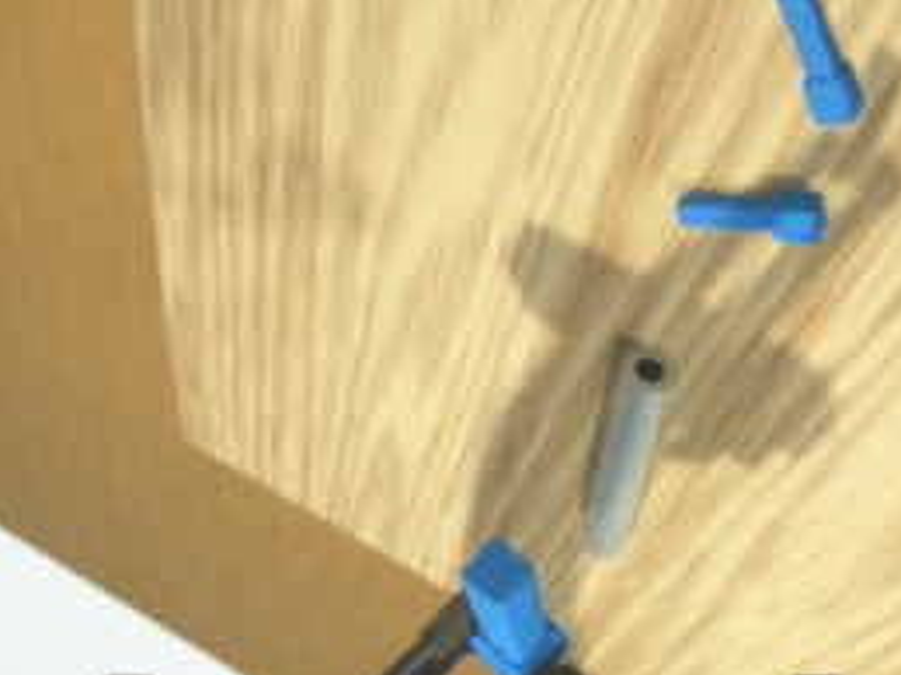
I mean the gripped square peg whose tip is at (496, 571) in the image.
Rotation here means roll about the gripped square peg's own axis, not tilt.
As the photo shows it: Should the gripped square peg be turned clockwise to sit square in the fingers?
yes
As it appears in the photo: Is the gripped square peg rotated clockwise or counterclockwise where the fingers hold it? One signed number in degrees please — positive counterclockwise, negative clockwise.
+14
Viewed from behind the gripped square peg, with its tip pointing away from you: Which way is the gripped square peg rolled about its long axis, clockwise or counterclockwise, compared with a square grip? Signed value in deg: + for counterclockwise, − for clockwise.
-14
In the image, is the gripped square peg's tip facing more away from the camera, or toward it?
toward
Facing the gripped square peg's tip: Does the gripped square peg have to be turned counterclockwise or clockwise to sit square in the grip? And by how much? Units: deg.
14 degrees clockwise
